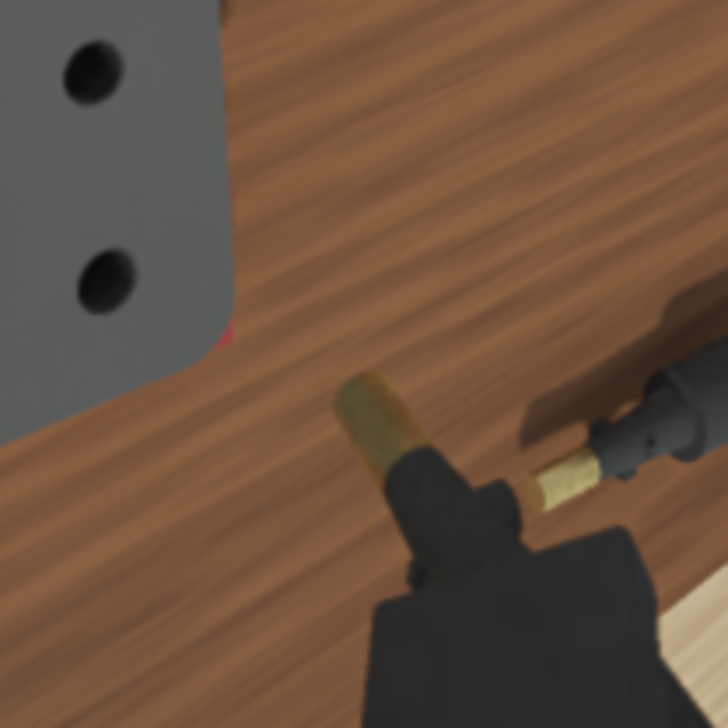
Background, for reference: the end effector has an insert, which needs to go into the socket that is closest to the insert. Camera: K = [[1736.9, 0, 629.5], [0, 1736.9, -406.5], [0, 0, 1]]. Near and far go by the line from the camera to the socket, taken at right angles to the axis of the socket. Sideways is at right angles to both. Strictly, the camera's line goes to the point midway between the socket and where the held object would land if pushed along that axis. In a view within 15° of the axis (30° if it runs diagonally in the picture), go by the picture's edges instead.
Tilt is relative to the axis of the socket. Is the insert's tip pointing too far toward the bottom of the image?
No
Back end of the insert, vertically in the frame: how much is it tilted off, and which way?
16°, down
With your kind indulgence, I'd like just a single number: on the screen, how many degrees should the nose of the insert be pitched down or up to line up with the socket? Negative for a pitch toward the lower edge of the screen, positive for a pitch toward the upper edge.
-16°
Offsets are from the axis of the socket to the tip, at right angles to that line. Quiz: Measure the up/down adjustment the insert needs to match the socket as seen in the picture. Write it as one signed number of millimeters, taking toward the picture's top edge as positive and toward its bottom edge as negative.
-3 mm
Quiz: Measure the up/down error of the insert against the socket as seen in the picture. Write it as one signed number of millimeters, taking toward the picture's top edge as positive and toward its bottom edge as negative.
+3 mm
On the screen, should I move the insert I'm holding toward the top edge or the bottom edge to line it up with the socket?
bottom
